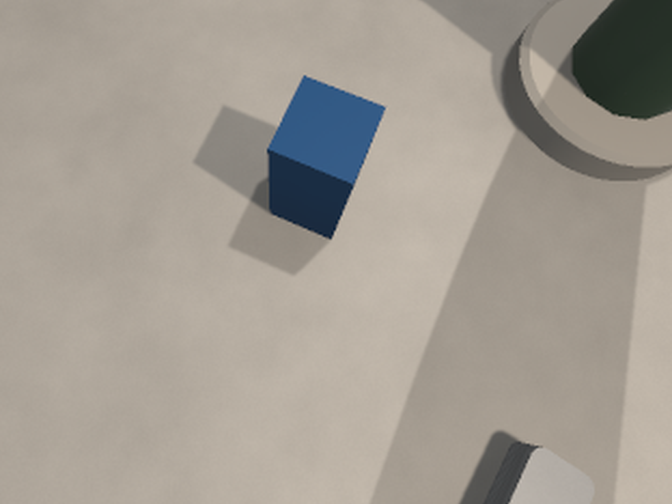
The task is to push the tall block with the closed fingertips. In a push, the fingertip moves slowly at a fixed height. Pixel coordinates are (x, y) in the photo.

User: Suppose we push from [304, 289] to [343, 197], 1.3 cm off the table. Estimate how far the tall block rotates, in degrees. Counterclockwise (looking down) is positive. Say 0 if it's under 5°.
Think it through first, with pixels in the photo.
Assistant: In the photo, it goes mostly up.
The center of mass is at [319, 168]. Projected to the push's height, it's at [315, 187].
The push's line passes right of the center of mass.
Pushing up, right of the center of mass, turns it counterclockwise.
Answer: 50
